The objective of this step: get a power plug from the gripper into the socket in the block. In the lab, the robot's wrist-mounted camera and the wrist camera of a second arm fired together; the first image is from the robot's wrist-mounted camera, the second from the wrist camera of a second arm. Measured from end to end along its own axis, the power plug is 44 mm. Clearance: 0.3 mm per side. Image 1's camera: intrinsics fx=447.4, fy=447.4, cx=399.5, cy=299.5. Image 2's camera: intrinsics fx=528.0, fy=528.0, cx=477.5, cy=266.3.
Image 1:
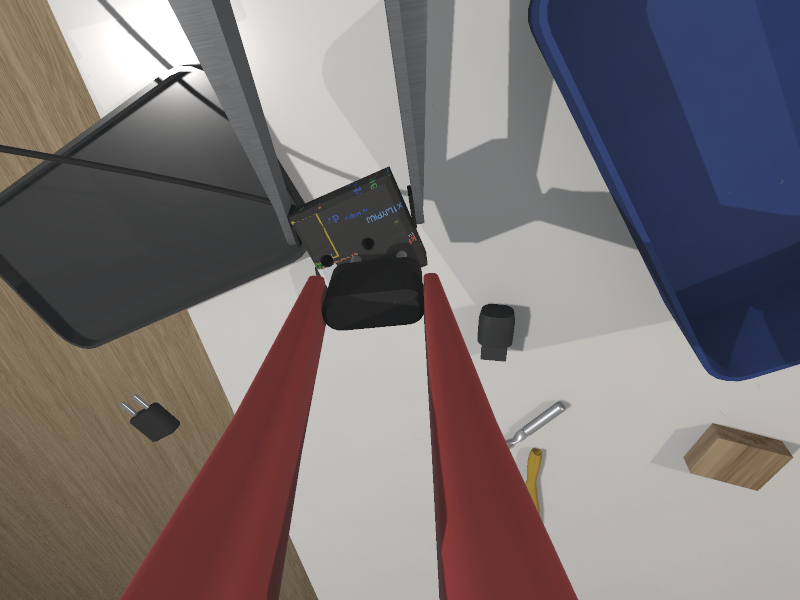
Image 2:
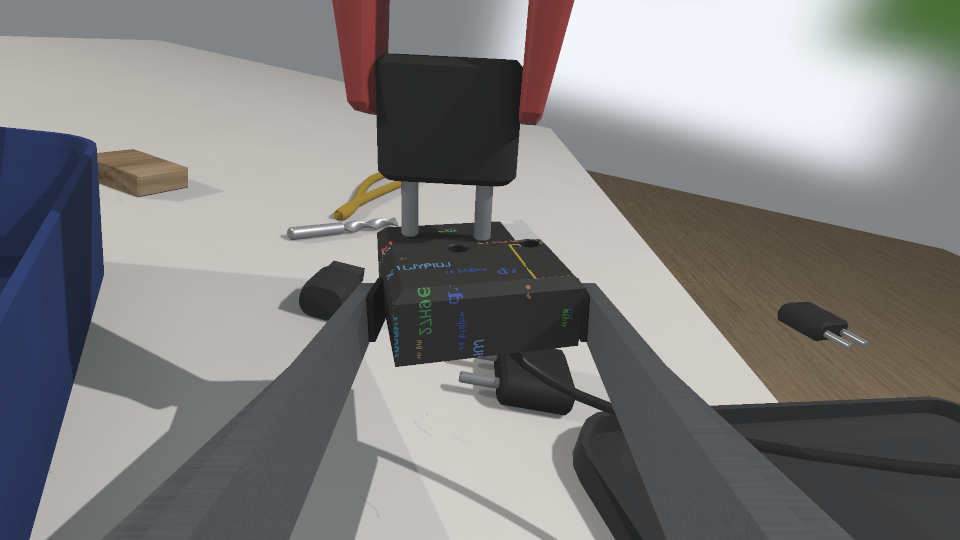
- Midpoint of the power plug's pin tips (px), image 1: [379, 257]
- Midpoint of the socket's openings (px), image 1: [347, 252]
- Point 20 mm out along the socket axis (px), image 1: [341, 272]
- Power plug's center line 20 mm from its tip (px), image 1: [376, 279]
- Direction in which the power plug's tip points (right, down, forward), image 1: [0.01, -0.50, 0.87]
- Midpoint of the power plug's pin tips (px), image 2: [445, 236]
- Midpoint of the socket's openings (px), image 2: [494, 245]
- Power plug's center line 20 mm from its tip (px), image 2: [447, 161]
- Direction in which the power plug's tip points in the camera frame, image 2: [-0.05, 0.92, 0.39]
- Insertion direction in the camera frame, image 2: [-0.04, 0.90, 0.43]
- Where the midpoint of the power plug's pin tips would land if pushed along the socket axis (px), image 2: [445, 237]
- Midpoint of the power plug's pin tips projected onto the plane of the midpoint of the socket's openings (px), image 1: [379, 257]
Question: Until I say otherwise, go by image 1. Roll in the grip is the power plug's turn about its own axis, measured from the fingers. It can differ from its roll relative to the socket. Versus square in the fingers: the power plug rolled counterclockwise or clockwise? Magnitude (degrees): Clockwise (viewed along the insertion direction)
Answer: Counterclockwise, 5 degrees
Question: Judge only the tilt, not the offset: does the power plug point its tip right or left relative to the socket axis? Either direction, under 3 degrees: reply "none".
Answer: none
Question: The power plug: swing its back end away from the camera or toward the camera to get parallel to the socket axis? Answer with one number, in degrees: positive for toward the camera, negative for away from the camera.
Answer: 2
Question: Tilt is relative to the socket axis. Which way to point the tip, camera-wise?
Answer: Away from the camera.
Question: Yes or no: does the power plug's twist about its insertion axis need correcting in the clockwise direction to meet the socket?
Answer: No
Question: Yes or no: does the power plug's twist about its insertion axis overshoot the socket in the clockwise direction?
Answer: Yes
